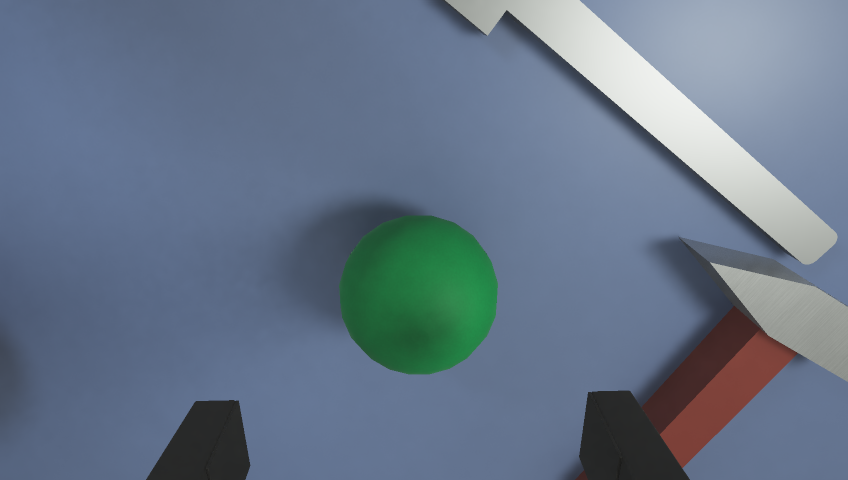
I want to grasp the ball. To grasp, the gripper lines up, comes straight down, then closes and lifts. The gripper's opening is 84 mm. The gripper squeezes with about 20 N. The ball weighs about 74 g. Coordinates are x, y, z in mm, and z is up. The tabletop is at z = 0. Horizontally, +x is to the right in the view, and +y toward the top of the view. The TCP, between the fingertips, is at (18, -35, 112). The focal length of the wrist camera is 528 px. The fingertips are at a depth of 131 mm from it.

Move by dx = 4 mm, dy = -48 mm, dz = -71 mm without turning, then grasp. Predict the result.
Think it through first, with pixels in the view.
Open fingertips: (320, 398) and (526, 393)
Their height above the table: 41 mm
Way in: clear.
Between the pads: nothing. They close 2 mm to the side of it.
Answer: The fingers miss it, and close on air.

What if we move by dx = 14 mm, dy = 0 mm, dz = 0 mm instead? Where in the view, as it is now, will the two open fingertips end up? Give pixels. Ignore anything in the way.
(302, 432) and (639, 423)

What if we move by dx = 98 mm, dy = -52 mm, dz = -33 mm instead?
(575, 475) and (812, 468)
